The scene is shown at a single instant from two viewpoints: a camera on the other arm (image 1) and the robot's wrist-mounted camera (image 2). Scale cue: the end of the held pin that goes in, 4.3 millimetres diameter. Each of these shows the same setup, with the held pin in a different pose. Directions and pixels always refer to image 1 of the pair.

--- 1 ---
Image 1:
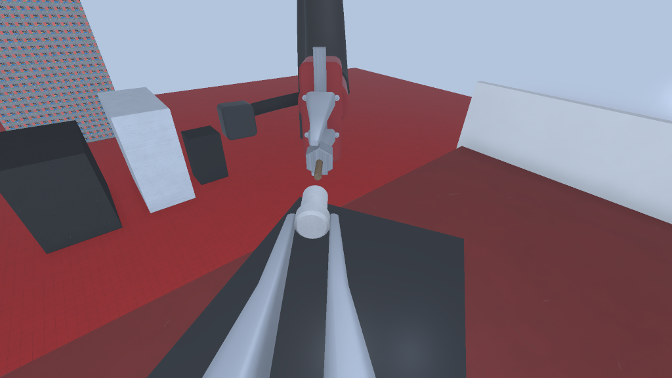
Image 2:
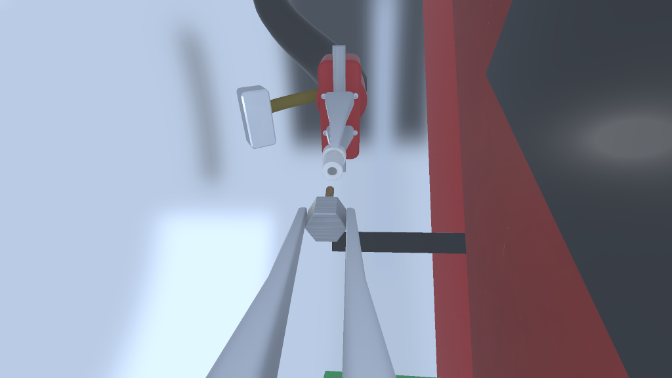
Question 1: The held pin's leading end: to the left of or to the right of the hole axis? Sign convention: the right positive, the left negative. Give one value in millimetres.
0.0
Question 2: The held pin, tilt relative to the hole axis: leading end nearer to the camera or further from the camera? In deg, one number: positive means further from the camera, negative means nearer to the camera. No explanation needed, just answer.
0
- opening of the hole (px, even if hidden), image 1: (315,195)
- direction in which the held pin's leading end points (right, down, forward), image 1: [0.00, 0.52, -0.85]

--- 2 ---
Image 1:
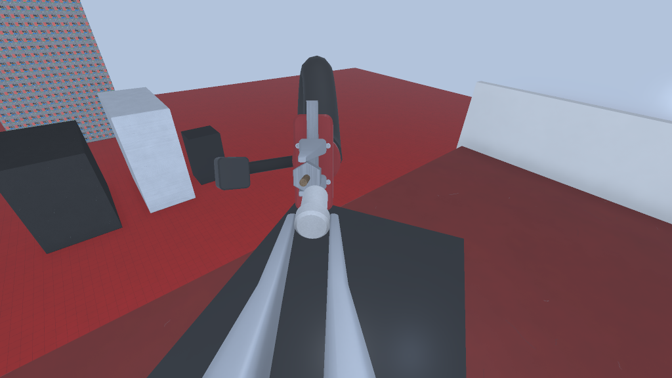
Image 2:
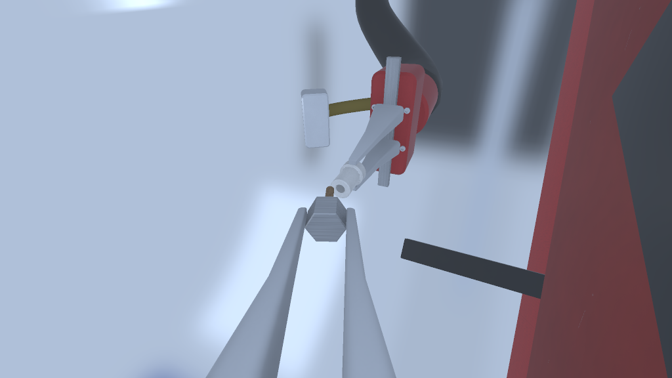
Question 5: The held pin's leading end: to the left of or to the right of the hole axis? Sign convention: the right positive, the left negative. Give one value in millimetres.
-7.4
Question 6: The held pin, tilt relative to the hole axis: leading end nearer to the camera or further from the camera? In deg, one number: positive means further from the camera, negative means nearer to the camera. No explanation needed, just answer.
-21
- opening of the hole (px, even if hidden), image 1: (315,195)
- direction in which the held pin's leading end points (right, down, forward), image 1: [0.00, 0.18, -0.98]

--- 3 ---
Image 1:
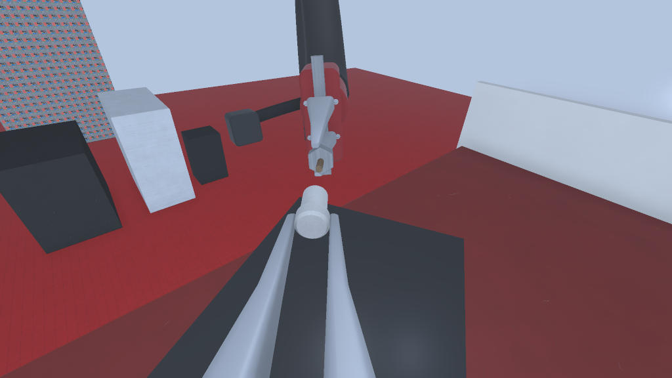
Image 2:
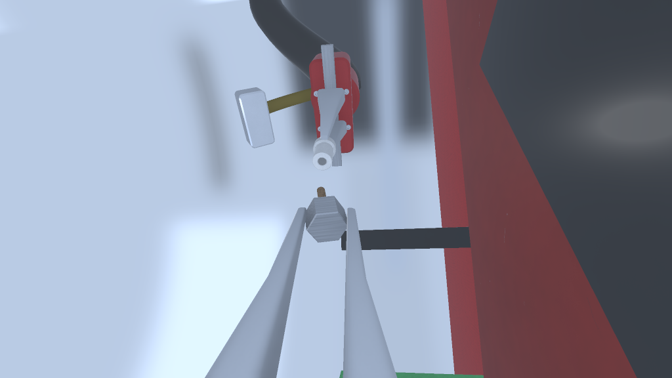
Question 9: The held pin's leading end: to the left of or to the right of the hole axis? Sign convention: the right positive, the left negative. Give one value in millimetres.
0.3
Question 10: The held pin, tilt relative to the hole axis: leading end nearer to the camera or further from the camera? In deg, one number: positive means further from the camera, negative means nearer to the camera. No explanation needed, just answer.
-11
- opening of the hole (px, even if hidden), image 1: (315,195)
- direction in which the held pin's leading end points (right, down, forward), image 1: [0.00, 0.35, -0.94]

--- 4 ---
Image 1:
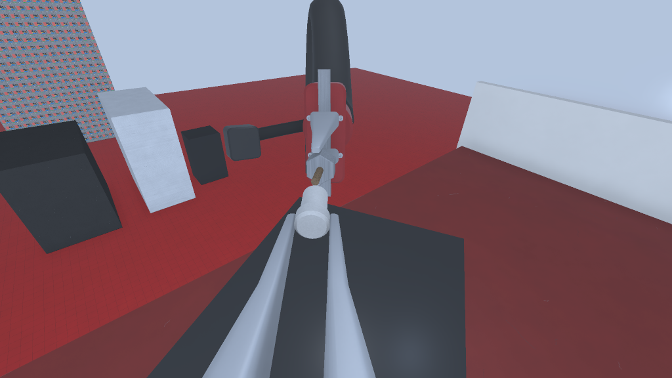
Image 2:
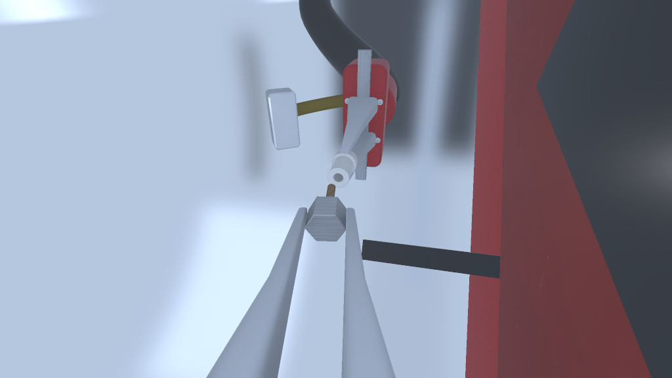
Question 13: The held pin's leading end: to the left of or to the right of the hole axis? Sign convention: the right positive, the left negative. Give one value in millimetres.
-1.1
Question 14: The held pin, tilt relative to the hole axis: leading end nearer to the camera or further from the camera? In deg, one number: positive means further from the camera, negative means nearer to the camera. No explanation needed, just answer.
-7
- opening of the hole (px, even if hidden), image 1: (315,195)
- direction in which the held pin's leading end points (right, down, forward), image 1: [-0.09, 0.41, -0.91]
